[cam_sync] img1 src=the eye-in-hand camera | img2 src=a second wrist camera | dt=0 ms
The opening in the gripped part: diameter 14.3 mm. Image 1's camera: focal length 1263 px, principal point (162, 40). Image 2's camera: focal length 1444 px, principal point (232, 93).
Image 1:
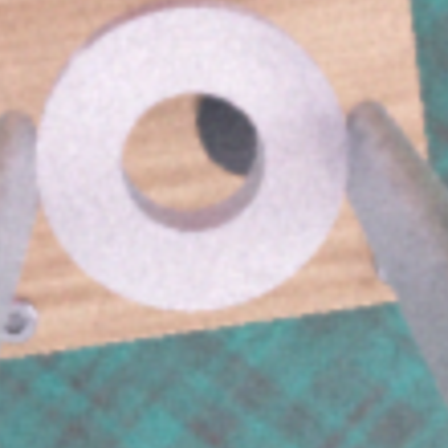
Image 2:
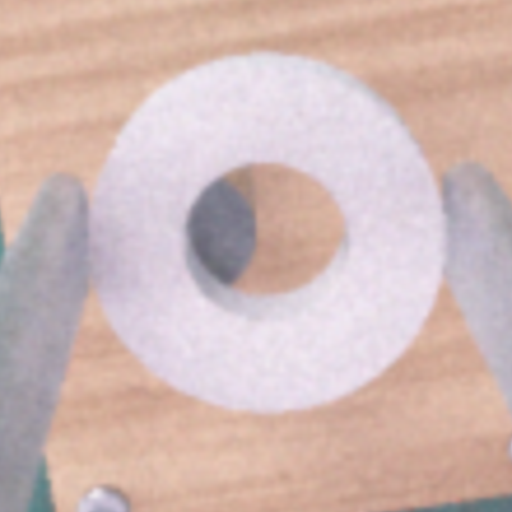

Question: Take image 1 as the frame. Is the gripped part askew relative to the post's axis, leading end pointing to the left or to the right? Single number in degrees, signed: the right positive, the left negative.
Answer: -2
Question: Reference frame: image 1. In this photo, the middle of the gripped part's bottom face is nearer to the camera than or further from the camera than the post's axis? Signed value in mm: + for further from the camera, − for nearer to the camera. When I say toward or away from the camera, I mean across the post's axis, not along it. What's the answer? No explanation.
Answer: +0.4
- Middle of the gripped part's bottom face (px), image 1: (188, 143)
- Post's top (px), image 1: (254, 122)
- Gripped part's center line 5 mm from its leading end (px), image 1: (192, 157)
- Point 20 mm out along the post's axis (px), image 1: (272, 179)
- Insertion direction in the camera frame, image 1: [-0.01, -0.19, 0.98]
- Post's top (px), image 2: (190, 235)
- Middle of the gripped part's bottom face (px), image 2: (266, 220)
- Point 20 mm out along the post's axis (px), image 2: (184, 306)
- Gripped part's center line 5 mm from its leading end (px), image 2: (265, 236)
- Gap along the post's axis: 1.7 mm
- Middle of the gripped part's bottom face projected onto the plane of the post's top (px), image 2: (265, 216)
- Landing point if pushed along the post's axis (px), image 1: (188, 139)
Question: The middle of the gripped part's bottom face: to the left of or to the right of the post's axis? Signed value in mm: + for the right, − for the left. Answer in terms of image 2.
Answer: +7.0
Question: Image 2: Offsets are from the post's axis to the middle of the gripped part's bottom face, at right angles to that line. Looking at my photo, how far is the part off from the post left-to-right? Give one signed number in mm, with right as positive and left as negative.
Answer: +7.0 mm
